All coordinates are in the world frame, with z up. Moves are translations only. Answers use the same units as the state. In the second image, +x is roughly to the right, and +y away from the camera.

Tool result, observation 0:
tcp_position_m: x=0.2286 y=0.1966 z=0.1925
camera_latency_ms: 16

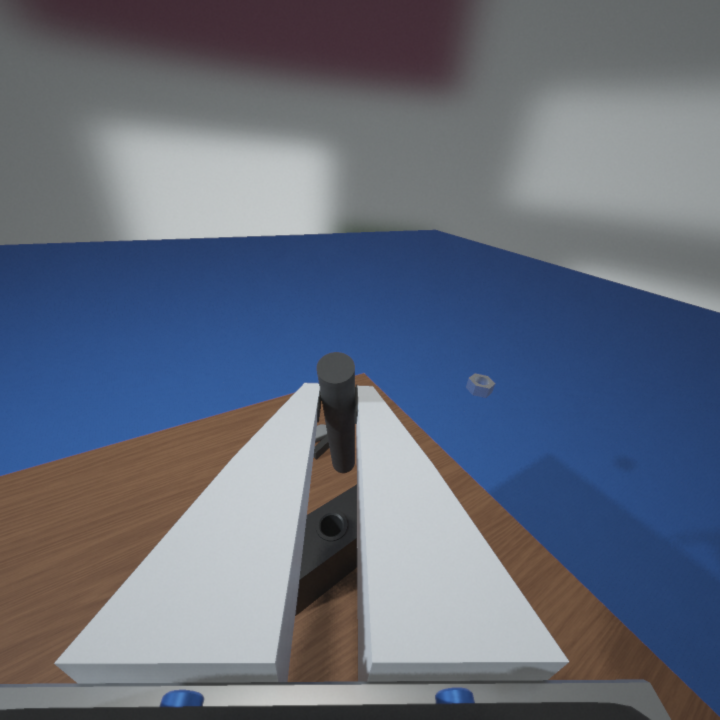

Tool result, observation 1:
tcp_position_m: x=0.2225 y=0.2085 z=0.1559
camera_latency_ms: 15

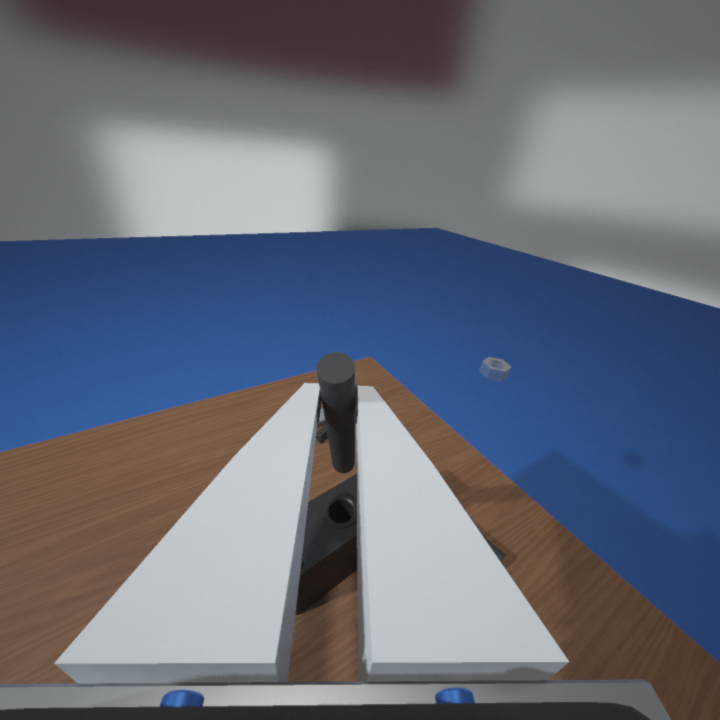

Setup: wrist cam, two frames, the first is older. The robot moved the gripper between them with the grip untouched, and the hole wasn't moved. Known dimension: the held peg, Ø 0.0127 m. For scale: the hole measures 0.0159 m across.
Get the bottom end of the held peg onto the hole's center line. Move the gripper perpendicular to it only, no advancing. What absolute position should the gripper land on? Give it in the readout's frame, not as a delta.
x=0.2232 y=0.2078 z=0.1559
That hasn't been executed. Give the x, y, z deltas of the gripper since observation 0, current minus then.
x=-0.0061 y=0.0119 z=-0.0366
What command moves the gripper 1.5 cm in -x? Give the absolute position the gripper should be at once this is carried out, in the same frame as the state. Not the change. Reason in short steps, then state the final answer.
Now at x=0.2225 y=0.2085 z=0.1559
Move by x=-0.0150 y=0.0000 z=0.0000
x: 0.2225 - 0.0150 = 0.2075
y: 0.2085 + 0.0000 = 0.2085
z: 0.1559 + 0.0000 = 0.1559
=> x=0.2075 y=0.2085 z=0.1559
